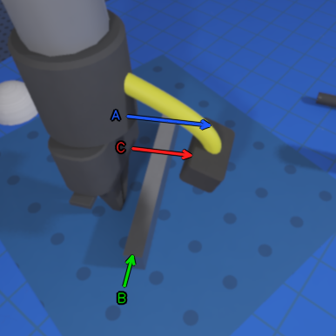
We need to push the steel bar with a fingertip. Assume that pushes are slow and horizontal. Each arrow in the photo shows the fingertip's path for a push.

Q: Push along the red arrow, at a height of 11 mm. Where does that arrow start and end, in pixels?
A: From (133, 148) to (190, 155)

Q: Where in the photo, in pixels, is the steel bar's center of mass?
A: (155, 180)

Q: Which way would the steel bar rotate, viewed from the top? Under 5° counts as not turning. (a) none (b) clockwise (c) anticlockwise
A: b
